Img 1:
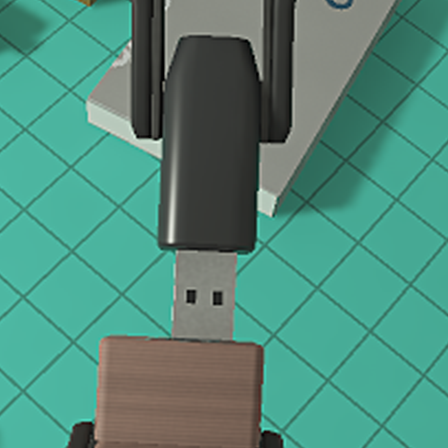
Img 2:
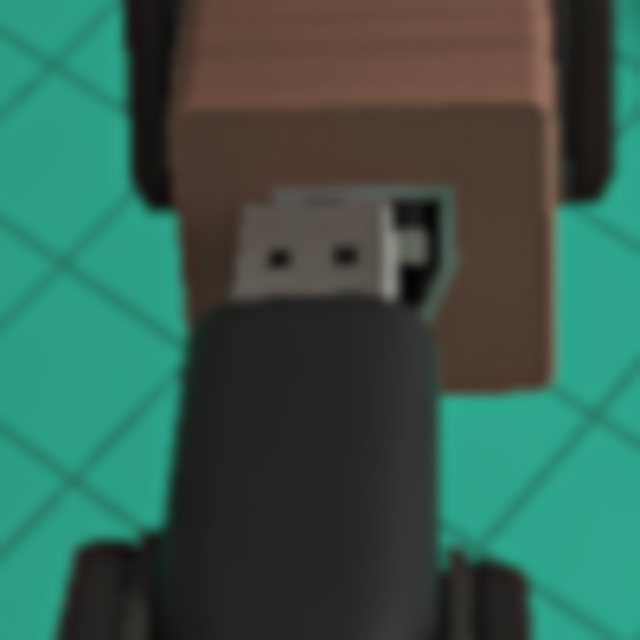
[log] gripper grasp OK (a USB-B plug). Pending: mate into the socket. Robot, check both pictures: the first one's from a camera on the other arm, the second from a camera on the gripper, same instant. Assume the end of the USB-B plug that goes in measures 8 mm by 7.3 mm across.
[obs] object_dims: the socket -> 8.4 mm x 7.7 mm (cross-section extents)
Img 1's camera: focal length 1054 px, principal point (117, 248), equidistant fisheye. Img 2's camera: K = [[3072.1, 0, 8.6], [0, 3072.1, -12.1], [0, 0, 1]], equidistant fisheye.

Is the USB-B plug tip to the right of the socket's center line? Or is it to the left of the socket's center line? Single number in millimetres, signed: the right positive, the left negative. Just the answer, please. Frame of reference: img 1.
2.5

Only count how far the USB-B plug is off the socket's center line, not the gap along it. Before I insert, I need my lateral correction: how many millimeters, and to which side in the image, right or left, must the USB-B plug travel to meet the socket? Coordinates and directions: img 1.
2.5 mm, left
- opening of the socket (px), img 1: (182, 340)
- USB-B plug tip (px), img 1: (201, 339)
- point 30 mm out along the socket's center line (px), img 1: (193, 120)
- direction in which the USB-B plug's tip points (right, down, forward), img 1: [-0.05, 1.00, -0.05]
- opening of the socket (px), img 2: (366, 256)
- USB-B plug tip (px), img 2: (321, 253)
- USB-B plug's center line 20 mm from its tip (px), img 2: (307, 478)
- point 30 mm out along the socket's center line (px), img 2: (351, 613)
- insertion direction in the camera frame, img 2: [0.12, -0.49, 0.86]
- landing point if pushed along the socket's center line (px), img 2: (321, 252)
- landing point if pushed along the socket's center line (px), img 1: (201, 341)
